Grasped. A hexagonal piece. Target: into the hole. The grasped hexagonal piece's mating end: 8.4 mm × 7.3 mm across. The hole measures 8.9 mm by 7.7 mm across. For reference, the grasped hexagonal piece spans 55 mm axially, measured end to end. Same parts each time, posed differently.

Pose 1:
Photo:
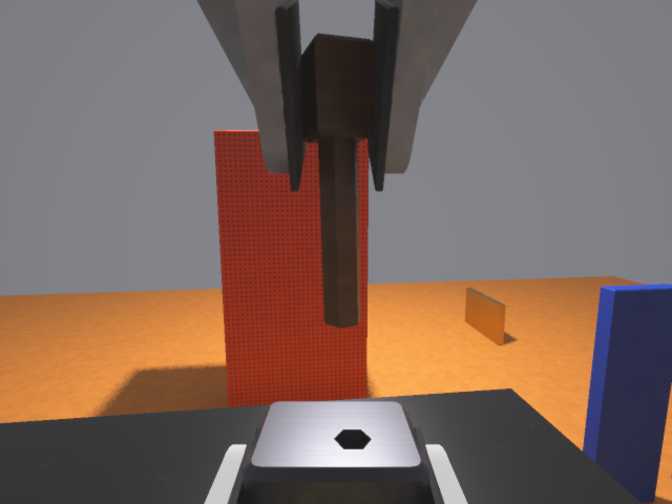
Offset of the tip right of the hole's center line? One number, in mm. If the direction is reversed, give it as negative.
-2.3
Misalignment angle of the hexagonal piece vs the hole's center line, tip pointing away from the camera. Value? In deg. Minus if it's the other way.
5.7
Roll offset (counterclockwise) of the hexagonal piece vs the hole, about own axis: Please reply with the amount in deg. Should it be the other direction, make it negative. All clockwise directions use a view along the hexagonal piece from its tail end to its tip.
19.0
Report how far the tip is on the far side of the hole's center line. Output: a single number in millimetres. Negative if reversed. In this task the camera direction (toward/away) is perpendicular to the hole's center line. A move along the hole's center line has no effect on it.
-4.0
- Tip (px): (342, 322)
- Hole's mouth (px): (352, 438)
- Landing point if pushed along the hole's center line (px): (342, 449)
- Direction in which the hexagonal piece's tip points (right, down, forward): [0.03, 0.98, 0.17]

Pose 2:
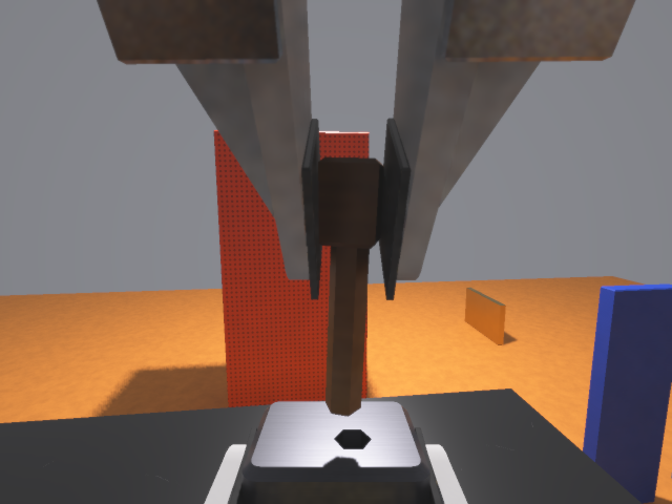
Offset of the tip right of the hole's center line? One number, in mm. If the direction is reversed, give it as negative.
-2.3
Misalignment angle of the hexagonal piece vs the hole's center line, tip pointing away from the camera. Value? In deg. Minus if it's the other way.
5.7
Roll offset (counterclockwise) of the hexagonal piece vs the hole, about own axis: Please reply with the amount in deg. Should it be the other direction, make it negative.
-12.2
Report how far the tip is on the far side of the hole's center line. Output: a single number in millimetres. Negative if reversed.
-1.1
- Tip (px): (342, 407)
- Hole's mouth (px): (352, 438)
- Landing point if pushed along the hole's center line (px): (342, 441)
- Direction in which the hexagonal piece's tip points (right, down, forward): [-0.04, 0.98, 0.18]

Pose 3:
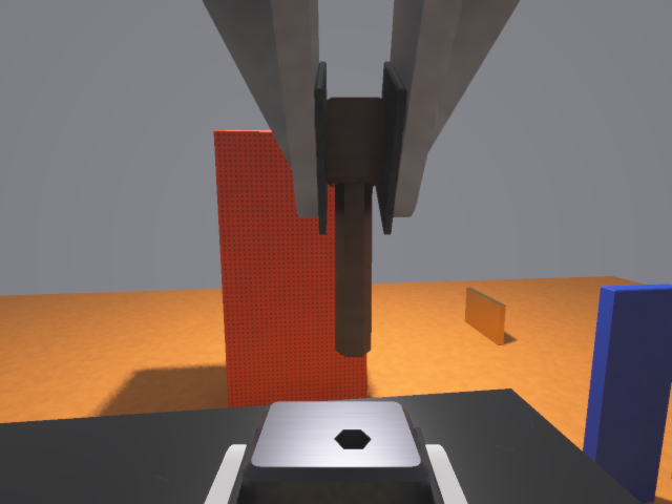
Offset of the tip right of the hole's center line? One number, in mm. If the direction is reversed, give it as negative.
0.0
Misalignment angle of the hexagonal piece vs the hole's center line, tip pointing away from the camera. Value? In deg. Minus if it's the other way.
0.0
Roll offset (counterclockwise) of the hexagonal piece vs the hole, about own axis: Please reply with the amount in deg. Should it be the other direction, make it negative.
0.0
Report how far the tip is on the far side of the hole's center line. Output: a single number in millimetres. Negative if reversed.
0.0
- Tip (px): (353, 352)
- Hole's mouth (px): (352, 438)
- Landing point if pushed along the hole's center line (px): (352, 438)
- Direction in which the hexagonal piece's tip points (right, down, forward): [0.00, 1.00, 0.08]

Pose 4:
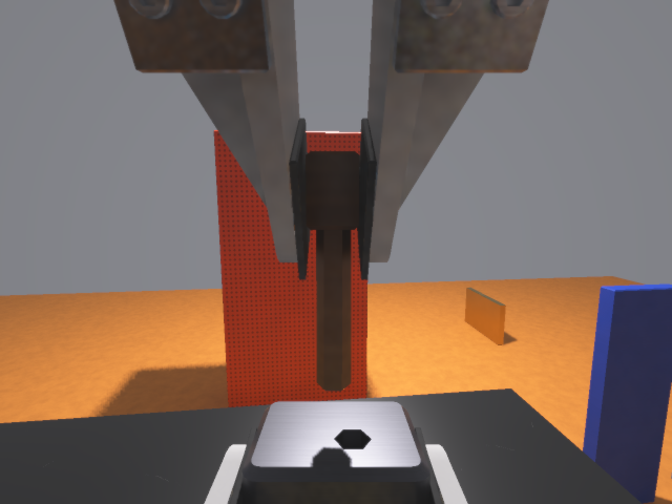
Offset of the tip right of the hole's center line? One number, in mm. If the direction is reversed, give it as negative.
-4.5
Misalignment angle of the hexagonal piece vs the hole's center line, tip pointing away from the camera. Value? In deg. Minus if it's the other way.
0.0
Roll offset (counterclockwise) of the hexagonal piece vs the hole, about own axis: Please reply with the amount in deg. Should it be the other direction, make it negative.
-2.5
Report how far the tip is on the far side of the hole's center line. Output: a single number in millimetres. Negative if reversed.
4.5
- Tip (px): (333, 385)
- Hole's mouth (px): (352, 438)
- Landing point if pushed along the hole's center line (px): (333, 427)
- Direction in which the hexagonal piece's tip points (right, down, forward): [0.00, 1.00, 0.08]

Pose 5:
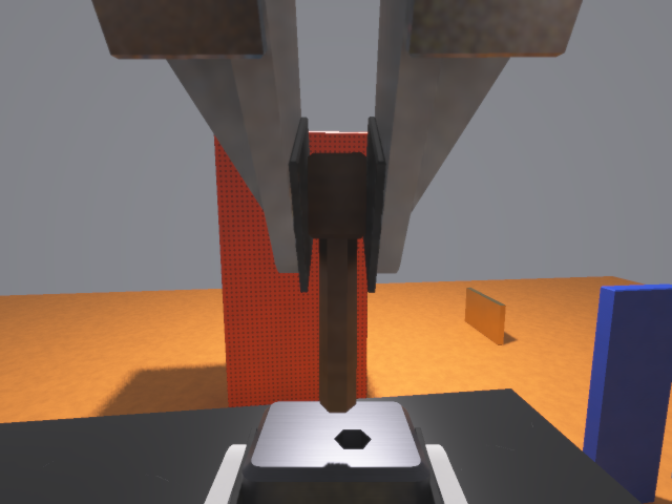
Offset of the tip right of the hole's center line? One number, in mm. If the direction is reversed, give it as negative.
-3.4
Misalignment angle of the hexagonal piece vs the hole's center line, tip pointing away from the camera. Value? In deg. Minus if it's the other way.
0.0
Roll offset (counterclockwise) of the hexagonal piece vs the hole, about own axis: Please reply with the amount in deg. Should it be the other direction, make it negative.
-2.7
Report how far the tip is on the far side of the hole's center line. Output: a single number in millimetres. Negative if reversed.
-2.4
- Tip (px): (337, 406)
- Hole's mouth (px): (352, 438)
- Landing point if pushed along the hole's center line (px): (337, 444)
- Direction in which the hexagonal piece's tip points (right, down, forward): [0.00, 1.00, 0.08]

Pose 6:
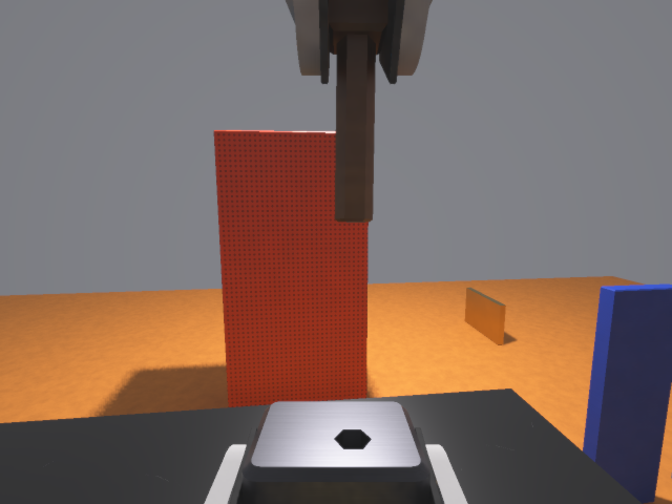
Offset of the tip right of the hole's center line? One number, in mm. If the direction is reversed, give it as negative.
0.1
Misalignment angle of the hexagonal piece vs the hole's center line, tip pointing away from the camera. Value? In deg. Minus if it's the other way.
-1.5
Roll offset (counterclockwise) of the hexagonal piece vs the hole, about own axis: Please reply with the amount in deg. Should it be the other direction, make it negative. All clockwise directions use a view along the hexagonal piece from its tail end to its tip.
0.0
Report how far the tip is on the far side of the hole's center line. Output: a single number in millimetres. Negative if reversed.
-1.6
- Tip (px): (353, 221)
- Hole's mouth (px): (352, 438)
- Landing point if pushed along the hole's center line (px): (352, 443)
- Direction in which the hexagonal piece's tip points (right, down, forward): [-0.01, 1.00, 0.05]

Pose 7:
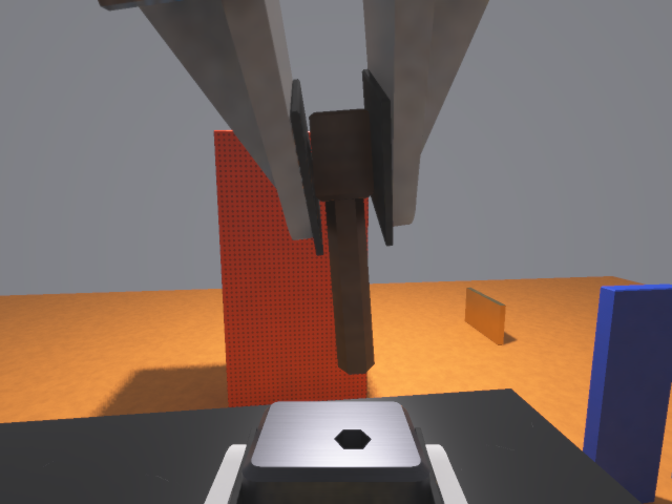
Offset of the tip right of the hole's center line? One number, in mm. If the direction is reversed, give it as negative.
0.8
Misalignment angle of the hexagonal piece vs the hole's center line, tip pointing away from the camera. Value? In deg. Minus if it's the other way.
2.7
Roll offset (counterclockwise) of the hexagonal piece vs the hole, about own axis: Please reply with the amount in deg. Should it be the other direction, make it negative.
0.0
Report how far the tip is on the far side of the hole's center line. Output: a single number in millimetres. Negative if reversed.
-1.0
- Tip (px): (356, 368)
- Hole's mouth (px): (352, 438)
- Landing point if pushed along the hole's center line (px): (356, 441)
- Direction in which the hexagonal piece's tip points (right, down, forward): [0.08, 0.99, 0.12]

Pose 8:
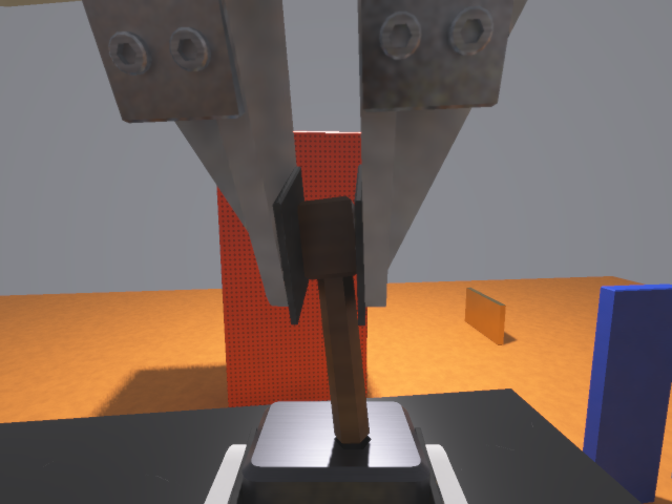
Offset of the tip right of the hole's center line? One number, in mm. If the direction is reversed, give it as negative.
-0.1
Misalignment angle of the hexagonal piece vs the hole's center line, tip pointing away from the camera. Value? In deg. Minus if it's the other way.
-2.4
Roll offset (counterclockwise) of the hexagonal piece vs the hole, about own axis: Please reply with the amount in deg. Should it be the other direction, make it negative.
-5.8
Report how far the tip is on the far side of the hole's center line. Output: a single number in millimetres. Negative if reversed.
0.1
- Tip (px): (352, 436)
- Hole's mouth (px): (352, 438)
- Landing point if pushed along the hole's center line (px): (352, 438)
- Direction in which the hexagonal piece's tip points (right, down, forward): [0.11, 0.99, 0.03]
